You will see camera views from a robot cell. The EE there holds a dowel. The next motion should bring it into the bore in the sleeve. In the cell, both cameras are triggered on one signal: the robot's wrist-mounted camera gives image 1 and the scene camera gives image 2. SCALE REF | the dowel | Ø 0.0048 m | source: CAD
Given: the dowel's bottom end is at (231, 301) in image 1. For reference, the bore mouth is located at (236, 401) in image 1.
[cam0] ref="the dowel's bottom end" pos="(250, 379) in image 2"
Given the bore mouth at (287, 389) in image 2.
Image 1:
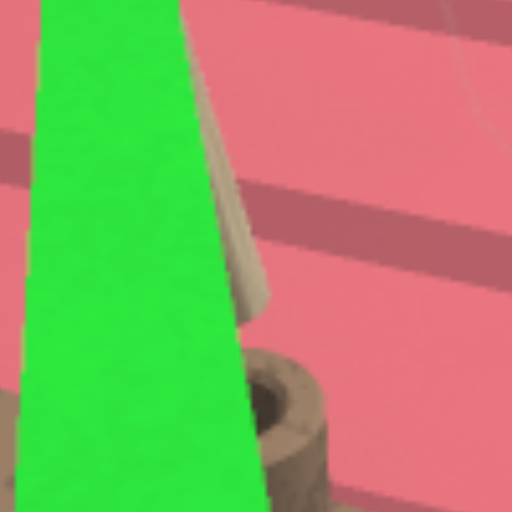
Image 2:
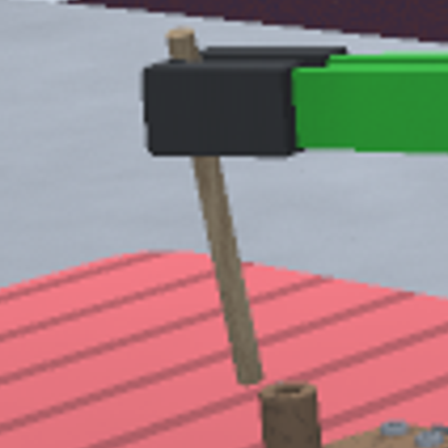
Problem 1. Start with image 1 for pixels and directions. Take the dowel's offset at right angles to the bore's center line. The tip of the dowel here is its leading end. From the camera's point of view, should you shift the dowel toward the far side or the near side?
The near side
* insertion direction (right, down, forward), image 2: [0.06, 0.95, 0.29]
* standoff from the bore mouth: 1.6 mm
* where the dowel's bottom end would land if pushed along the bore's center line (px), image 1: (232, 322)
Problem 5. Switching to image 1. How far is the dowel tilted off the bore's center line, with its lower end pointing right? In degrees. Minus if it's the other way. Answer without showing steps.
+11
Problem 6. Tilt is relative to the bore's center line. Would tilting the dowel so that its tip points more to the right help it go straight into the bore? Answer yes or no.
no
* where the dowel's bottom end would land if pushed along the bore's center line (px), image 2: (251, 388)
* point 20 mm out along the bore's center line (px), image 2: (276, 280)
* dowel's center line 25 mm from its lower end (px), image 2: (224, 252)
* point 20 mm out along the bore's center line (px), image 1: (218, 124)
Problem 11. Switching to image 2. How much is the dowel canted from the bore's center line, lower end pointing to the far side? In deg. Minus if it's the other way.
+10
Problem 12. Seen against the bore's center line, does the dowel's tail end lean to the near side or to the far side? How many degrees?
10° to the near side
